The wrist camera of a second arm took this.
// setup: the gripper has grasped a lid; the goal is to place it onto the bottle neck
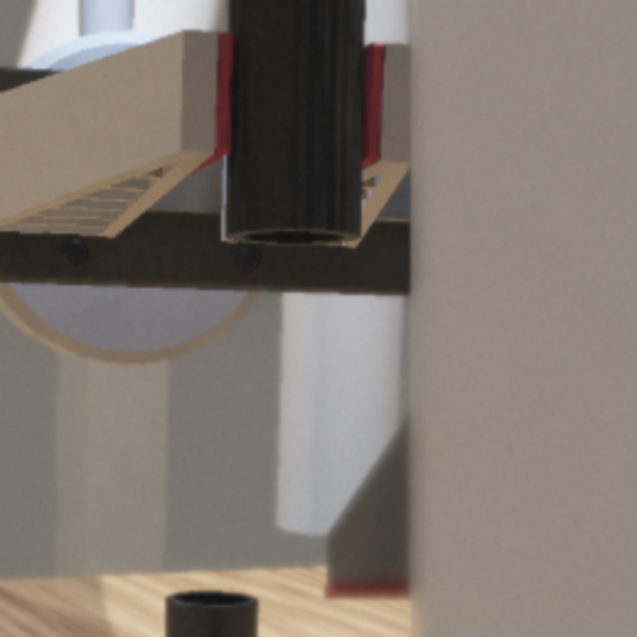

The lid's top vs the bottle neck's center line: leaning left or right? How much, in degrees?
1° left
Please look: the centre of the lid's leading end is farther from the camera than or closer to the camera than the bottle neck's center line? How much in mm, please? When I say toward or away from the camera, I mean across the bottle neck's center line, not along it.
21.4 mm farther
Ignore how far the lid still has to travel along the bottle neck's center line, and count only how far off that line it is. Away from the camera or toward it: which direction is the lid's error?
Away from the camera.
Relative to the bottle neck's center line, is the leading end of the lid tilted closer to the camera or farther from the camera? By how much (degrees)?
3° closer
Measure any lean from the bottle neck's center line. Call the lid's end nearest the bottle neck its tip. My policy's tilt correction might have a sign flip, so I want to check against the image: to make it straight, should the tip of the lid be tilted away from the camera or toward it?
The tip should be tilted away from the camera.
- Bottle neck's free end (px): [212, 598]
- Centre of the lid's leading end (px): [293, 237]
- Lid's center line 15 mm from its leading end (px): [295, 111]
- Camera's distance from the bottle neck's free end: 17.2 cm
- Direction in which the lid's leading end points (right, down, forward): [-0.01, 0.99, 0.13]
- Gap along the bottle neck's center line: 41.5 mm
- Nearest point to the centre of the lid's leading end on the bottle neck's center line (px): [223, 223]
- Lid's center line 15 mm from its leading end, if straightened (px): [297, 109]
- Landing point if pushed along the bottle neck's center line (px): [280, 570]
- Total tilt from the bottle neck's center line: 3°
